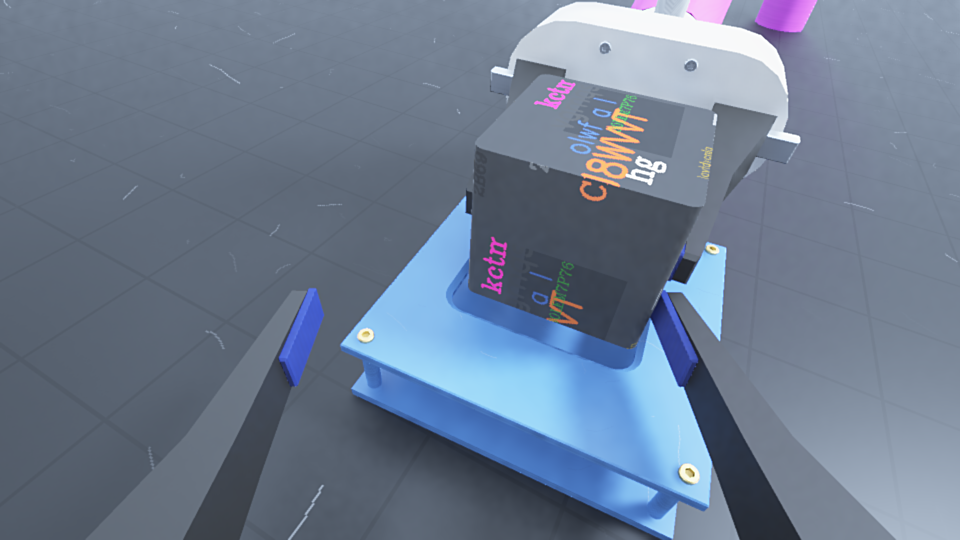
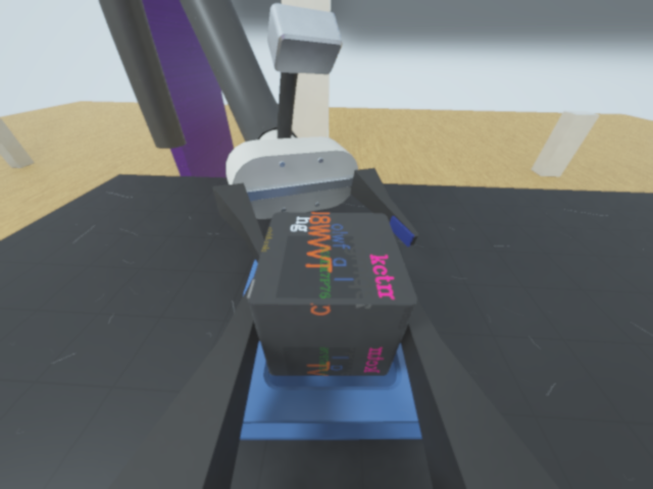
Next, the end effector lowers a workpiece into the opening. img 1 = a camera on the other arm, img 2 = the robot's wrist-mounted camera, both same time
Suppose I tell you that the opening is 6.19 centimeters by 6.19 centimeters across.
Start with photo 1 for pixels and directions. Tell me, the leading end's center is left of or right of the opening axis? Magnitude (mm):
right, 2.0 mm
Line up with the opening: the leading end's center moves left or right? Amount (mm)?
left, 2.0 mm
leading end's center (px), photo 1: [570, 264]
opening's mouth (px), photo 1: [561, 272]
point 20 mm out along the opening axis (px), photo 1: [572, 229]
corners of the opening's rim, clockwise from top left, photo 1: [512, 203], [660, 248], [632, 372], [445, 300]
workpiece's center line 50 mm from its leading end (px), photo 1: [604, 133]
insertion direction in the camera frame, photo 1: [-0.06, 0.72, 0.69]
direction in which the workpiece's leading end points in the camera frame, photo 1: [-0.06, 0.73, 0.68]
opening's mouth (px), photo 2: [331, 325]
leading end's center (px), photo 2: [328, 321]
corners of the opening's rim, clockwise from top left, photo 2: [283, 283], [377, 283], [400, 385], [265, 385]
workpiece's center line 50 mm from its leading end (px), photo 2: [331, 252]
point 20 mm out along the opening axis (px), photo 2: [332, 302]
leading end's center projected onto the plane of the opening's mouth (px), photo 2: [328, 326]
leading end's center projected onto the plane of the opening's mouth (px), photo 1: [567, 273]
